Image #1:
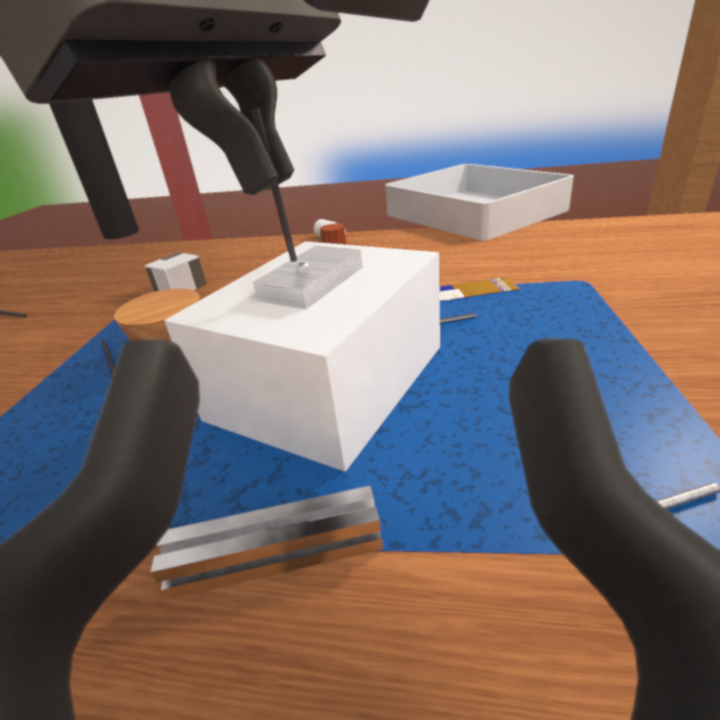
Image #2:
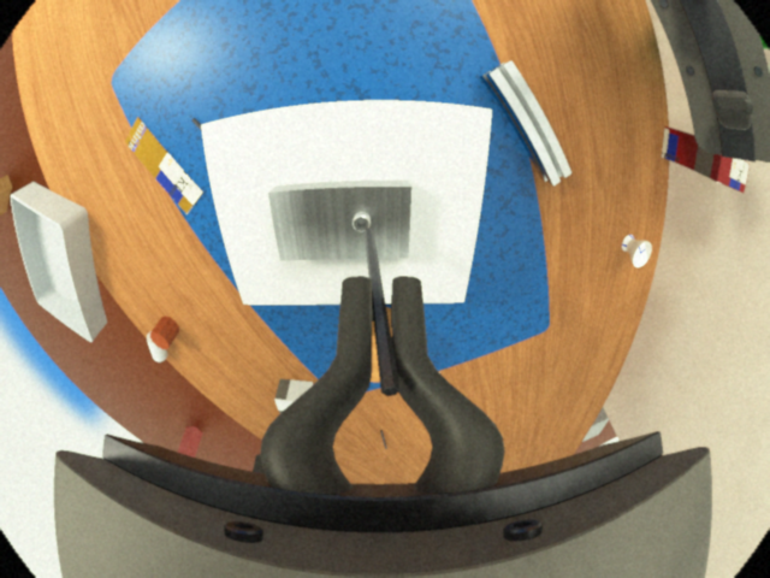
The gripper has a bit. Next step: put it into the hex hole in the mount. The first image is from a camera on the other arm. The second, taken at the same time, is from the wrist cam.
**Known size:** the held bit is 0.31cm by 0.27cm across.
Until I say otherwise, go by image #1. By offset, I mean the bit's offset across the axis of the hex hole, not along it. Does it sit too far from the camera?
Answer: No.
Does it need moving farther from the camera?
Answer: Yes.
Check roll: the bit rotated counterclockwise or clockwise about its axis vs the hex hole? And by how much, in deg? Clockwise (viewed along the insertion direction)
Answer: Unclear from this view: probably between 45.0 degrees clockwise and 13.0 degrees clockwise. A closer look or another angle would help.
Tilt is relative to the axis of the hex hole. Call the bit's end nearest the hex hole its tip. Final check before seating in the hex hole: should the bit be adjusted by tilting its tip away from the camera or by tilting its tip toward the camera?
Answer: It should be adjusted by tilting its tip 2.8° toward the camera.
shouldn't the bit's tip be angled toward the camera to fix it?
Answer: yes
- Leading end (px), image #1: (294, 260)
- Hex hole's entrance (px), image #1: (301, 263)
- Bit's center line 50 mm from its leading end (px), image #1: (262, 136)
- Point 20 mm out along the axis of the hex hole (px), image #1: (293, 217)
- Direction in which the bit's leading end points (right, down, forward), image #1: [0.15, 0.80, 0.57]
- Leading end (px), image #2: (368, 231)
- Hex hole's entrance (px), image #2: (361, 224)
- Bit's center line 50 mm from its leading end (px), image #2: (384, 349)
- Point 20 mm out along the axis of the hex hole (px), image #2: (357, 252)
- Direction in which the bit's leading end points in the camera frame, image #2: [-0.10, -0.59, 0.80]
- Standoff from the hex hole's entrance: 2 mm
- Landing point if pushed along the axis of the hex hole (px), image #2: (369, 228)
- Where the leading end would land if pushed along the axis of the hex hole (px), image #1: (294, 265)
